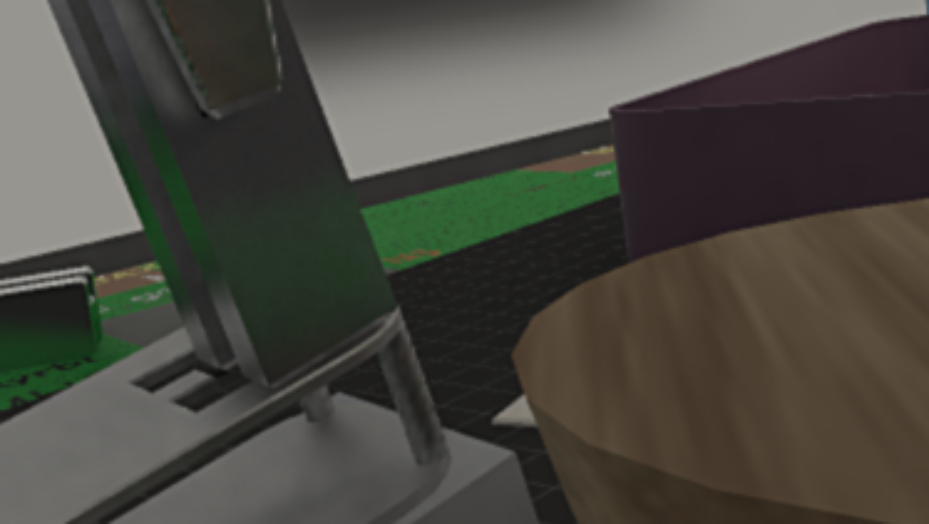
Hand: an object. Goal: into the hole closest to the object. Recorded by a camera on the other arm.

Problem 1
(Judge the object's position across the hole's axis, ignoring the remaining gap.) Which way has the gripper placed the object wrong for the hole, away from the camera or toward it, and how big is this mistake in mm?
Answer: Toward the camera, 5.6 mm.

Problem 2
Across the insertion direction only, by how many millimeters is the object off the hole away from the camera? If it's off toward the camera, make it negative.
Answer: -5.6 mm

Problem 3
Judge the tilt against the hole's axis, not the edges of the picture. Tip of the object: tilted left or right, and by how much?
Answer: Right by 2°

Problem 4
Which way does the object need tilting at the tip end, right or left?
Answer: Left

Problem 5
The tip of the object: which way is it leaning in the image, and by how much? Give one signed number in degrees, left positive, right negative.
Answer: -2°

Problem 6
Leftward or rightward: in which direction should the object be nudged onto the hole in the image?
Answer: Leftward

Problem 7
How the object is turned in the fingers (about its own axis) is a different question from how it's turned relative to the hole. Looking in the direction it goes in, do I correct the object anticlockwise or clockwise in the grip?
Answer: clockwise

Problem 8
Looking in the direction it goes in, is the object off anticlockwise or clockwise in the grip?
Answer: anticlockwise

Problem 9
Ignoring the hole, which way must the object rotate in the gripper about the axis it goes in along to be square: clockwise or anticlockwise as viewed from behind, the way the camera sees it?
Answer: clockwise
